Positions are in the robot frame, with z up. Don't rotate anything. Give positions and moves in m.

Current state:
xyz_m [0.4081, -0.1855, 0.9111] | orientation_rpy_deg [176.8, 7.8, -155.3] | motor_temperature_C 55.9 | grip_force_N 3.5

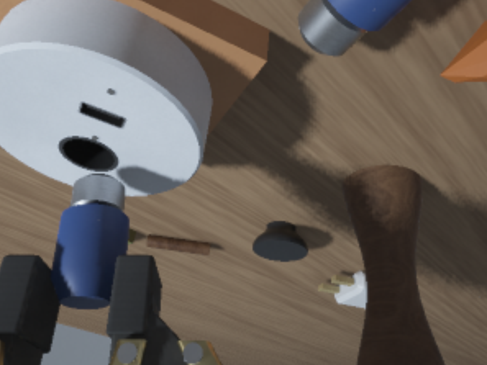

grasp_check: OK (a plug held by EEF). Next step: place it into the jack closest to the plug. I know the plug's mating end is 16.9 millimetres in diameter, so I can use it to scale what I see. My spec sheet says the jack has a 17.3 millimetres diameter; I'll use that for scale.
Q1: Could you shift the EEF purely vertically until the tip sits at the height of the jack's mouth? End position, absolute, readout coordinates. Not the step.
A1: [0.4081, -0.1855, 0.9043]
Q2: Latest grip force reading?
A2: 3.5 N
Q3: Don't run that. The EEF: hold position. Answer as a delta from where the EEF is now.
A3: [0.0000, 0.0000, 0.0000]
